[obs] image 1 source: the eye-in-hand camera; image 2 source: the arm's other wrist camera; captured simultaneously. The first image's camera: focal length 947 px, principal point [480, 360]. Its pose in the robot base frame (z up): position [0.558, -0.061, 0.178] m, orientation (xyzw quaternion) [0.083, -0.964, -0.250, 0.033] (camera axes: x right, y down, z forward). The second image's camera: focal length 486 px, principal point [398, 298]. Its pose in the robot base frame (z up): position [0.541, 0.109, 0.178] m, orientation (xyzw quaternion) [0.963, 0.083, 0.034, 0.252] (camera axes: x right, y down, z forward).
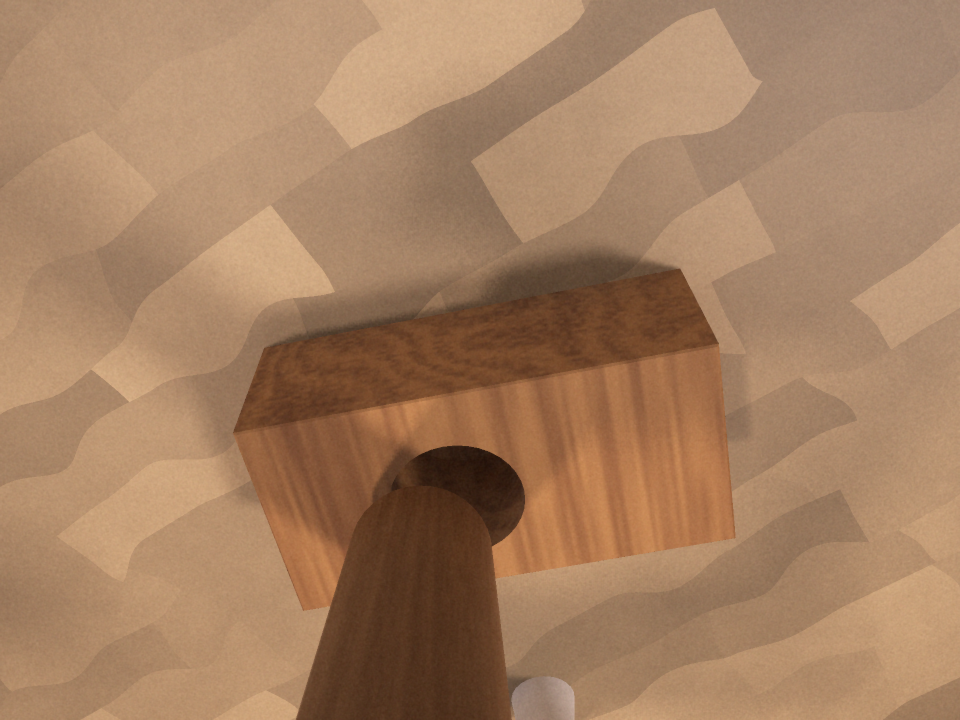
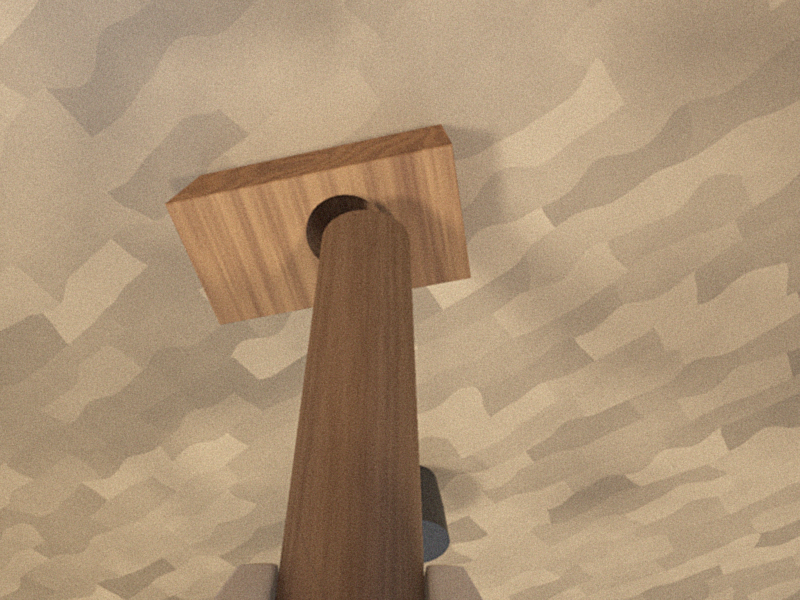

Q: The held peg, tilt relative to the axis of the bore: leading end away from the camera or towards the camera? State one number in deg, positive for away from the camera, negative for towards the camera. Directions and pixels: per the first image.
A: 20
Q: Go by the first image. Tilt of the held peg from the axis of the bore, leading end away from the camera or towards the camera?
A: away
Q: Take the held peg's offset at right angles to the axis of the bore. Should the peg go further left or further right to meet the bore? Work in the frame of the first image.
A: right
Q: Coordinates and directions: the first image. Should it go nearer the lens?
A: Yes
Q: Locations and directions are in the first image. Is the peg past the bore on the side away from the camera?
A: Yes
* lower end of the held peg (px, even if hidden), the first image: [421, 550]
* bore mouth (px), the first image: [457, 501]
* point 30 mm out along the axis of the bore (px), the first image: [457, 615]
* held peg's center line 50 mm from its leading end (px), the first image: [409, 687]
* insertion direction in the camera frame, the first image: [-0.02, -0.49, 0.87]
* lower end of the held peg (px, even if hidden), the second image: [366, 239]
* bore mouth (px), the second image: [347, 234]
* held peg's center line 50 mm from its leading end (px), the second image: [360, 388]
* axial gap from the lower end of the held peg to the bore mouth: 10.8 mm
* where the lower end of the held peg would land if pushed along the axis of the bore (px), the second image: [367, 226]
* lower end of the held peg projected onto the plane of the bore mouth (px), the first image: [423, 513]
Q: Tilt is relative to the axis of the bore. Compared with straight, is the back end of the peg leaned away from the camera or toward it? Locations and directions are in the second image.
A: Away from the camera
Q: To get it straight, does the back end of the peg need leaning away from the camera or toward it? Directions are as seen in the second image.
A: Toward the camera
